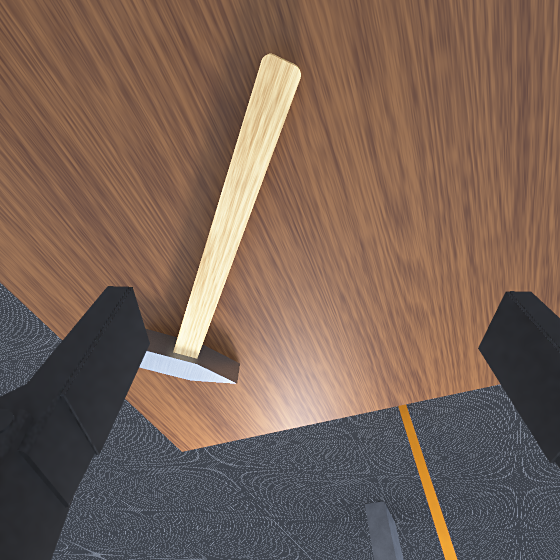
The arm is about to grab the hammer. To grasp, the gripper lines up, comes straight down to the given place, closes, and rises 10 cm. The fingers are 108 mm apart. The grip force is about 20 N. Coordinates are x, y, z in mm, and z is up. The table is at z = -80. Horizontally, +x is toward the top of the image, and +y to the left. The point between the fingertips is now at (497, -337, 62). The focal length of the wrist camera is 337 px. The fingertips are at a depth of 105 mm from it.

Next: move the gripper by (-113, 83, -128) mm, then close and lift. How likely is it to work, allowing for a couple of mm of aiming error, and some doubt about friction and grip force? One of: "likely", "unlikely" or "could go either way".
likely
